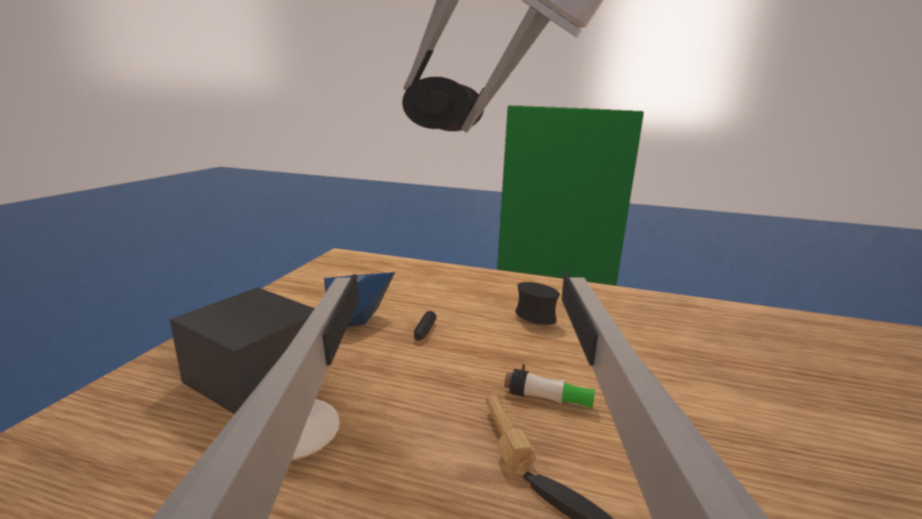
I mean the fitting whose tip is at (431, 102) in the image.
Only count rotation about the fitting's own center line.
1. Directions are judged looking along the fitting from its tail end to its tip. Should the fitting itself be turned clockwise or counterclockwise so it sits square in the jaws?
Counterclockwise

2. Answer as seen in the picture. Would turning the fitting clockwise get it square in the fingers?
Yes
